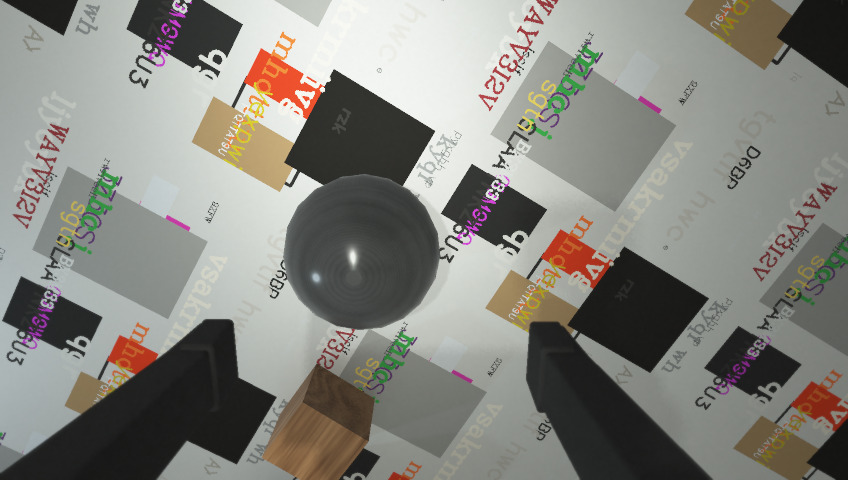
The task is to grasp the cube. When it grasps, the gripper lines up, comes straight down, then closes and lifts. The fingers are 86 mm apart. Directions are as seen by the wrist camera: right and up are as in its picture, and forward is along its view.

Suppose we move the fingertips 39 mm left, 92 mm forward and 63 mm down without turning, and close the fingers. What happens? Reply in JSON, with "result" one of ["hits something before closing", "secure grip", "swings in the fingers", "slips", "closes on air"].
{"result": "secure grip"}
